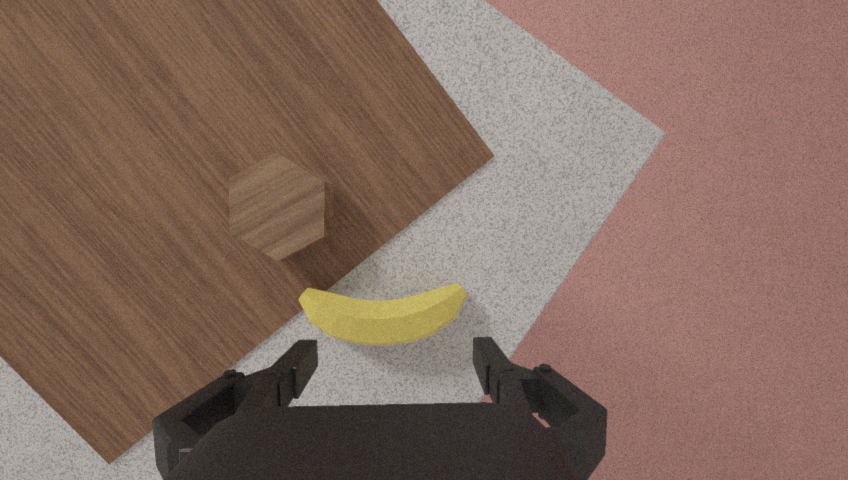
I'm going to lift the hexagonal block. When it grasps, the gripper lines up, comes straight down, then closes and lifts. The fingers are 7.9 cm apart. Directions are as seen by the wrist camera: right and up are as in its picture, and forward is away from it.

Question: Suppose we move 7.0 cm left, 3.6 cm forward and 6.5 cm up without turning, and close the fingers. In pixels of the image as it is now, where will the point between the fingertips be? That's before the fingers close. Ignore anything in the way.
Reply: (287, 226)

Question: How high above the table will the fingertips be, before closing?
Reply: 1.3 cm

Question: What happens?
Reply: It's held firmly, and lifts cleanly.
